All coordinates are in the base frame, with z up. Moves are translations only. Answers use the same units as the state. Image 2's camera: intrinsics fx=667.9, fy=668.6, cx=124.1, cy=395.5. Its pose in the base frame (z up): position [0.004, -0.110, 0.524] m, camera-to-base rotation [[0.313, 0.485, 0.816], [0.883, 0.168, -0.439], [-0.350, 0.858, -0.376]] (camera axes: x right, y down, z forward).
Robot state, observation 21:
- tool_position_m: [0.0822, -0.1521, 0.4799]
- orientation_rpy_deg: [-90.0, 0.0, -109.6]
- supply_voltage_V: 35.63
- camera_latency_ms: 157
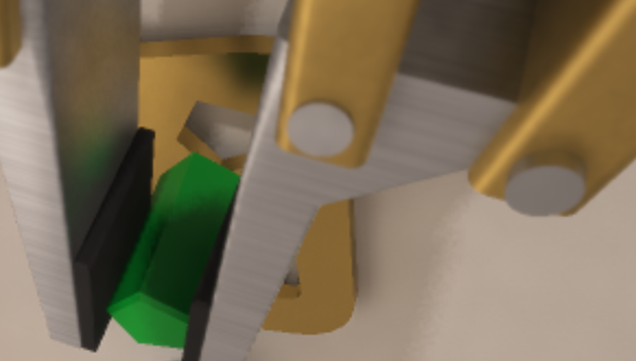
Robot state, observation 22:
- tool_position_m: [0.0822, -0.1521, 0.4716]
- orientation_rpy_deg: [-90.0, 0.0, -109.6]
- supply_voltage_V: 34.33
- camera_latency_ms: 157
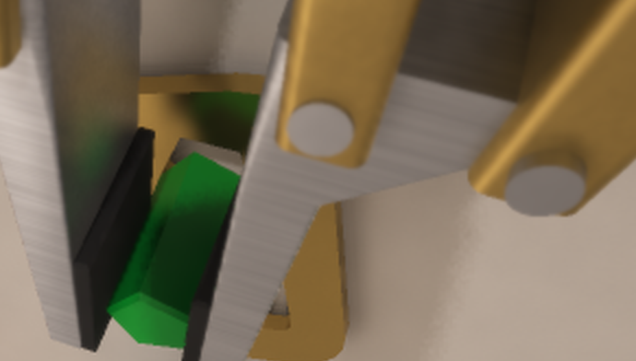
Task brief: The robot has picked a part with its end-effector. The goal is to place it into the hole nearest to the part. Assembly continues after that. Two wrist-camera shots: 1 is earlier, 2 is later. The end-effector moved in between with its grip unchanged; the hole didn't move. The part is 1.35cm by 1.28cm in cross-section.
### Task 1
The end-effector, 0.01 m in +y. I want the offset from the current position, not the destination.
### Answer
[0.0000, 0.0100, 0.0000]
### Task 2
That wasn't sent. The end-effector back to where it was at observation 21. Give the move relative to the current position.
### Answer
[0.0000, 0.0000, 0.0083]
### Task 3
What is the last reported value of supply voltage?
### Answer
34.33 V
